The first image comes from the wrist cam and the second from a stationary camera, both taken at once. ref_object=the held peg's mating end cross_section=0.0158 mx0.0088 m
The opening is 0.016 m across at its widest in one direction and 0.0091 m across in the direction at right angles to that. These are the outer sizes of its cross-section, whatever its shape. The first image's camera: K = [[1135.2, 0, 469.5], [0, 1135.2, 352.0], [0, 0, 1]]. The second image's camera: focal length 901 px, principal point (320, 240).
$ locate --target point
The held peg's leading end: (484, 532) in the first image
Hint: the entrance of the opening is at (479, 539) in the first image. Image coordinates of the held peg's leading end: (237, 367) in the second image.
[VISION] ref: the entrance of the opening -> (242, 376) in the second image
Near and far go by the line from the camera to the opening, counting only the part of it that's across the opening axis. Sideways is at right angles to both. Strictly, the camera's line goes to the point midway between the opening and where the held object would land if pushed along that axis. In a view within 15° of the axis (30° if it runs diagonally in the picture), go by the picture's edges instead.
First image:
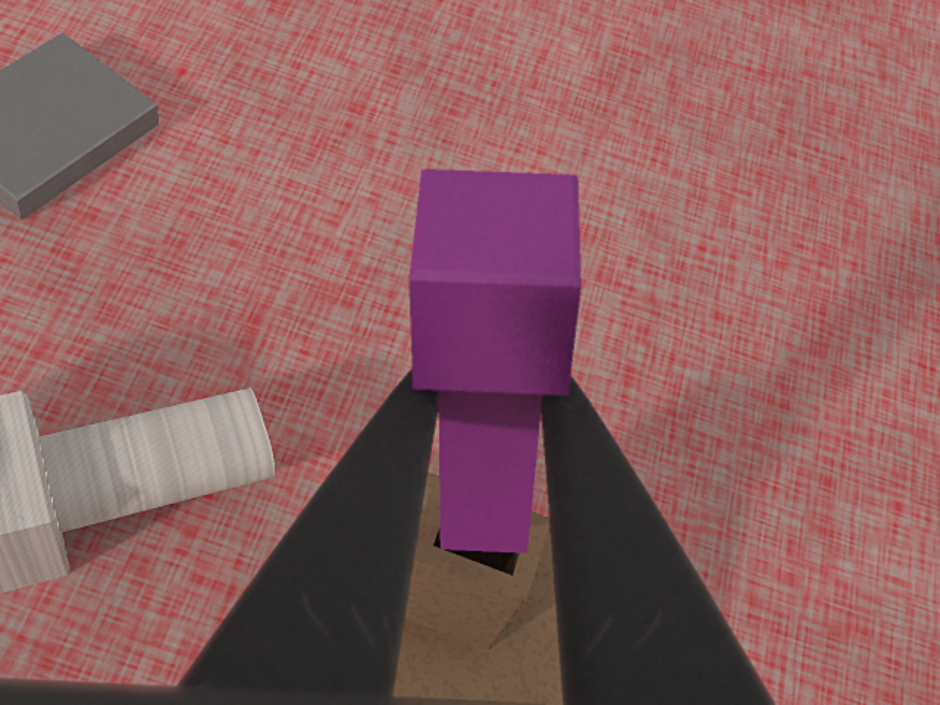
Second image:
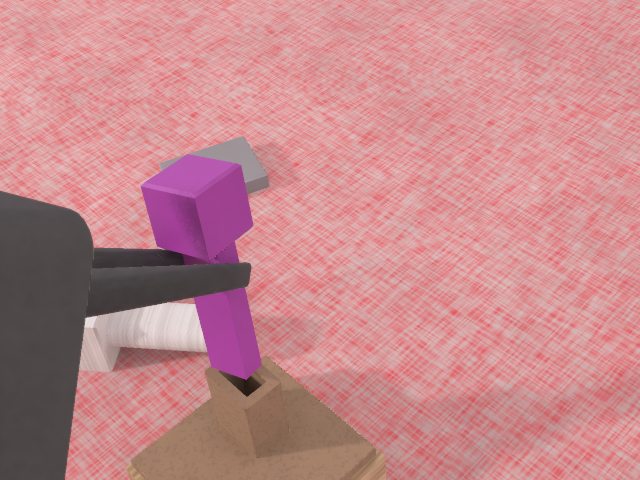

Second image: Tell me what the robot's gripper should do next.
Swing the held peg's top 15° towards the camera, pivoting on its tip. Roll it 14° clockwise, as seen from its top. Move the held peg 1.1 mm right and 0.6 mm away from the camera. Then push it straight in.
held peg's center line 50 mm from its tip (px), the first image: (492, 352)
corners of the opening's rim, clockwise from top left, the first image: (447, 504), (525, 533), (512, 575), (432, 545)
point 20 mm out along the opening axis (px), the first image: (502, 497)
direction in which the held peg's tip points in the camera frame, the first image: [-0.01, 0.66, 0.75]
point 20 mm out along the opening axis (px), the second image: (234, 341)
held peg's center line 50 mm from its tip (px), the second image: (208, 246)
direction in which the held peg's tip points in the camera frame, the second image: [0.14, 0.85, 0.51]
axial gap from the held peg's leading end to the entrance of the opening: 6.3 mm
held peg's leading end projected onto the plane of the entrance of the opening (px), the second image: (239, 378)
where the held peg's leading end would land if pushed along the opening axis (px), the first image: (477, 545)
